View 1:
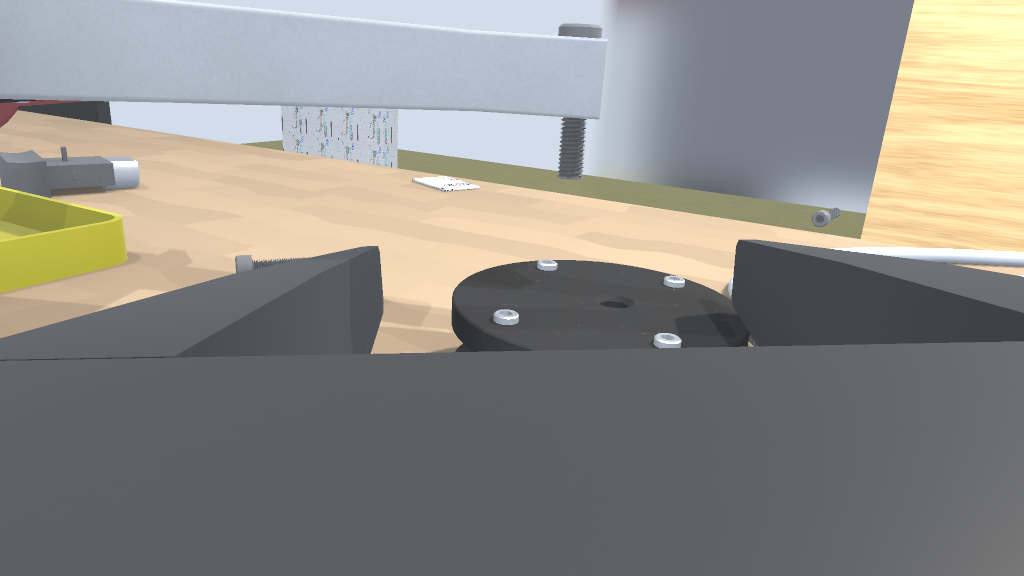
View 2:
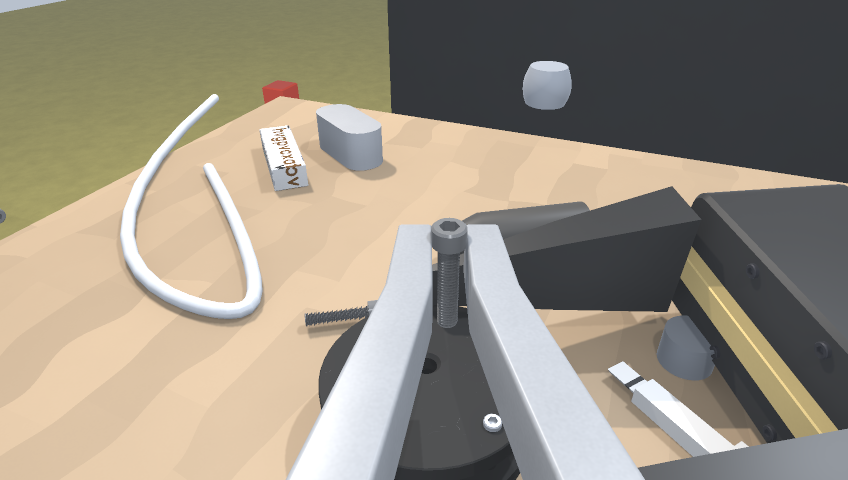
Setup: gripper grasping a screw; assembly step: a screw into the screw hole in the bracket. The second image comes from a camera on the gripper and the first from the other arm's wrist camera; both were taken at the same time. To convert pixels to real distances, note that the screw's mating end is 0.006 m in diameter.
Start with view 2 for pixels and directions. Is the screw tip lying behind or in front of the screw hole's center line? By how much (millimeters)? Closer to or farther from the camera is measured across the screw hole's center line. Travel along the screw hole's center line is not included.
13 mm in front
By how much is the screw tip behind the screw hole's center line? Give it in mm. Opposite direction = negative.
-13
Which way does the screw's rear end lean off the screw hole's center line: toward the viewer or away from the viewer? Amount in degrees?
1 degree toward
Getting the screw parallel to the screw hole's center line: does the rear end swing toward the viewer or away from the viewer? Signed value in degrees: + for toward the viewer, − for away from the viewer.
-1
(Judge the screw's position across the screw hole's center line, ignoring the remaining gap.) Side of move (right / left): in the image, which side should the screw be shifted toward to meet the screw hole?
Left
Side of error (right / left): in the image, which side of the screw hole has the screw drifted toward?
Right
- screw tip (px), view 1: (570,177)
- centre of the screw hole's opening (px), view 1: (614,301)
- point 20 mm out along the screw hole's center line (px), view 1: (623,222)
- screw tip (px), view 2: (447,321)
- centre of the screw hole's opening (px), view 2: (426,363)
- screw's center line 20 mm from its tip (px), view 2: (448,265)
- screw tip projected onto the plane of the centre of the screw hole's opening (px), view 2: (445,394)
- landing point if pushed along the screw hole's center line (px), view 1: (559,304)
